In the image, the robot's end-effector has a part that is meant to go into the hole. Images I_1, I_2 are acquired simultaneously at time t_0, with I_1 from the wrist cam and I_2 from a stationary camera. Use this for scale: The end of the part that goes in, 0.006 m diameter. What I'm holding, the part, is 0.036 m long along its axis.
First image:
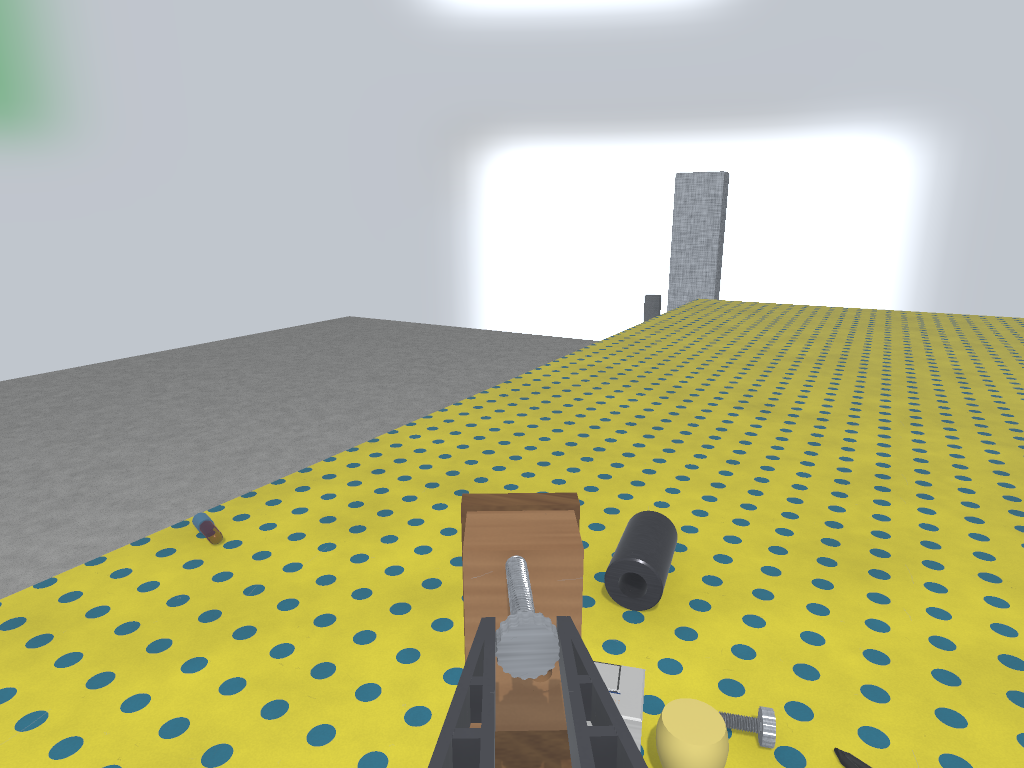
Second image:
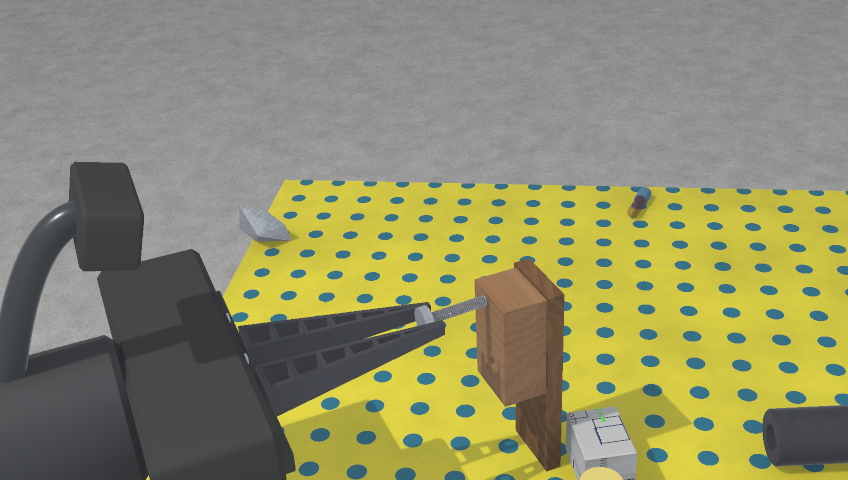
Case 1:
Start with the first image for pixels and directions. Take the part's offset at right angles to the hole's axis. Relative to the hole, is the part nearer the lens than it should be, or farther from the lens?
Nearer
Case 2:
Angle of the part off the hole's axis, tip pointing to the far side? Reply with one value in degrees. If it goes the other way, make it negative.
0
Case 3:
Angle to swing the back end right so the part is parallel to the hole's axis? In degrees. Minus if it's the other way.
-3
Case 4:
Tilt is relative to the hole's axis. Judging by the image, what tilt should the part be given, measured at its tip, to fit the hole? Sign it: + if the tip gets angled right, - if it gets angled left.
3°
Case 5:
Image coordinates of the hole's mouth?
(540, 672)
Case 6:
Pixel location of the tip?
(516, 564)
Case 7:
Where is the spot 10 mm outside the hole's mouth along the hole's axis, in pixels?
(542, 697)
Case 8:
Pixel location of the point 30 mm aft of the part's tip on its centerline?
(525, 634)
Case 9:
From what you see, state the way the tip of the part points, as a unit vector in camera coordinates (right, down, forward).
[-0.06, -0.27, 0.96]
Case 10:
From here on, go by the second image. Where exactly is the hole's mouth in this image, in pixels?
(492, 362)
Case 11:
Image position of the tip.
(484, 300)
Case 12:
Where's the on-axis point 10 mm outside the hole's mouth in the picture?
(475, 368)
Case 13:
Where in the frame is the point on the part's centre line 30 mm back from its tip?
(431, 318)
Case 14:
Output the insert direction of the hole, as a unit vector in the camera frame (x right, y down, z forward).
[0.92, -0.25, 0.30]
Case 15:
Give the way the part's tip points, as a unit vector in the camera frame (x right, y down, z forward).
[0.90, -0.27, 0.34]
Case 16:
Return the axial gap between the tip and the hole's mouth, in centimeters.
0.0 cm
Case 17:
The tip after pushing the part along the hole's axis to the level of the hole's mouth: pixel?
(485, 300)
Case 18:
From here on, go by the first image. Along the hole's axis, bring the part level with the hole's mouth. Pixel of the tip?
(516, 564)
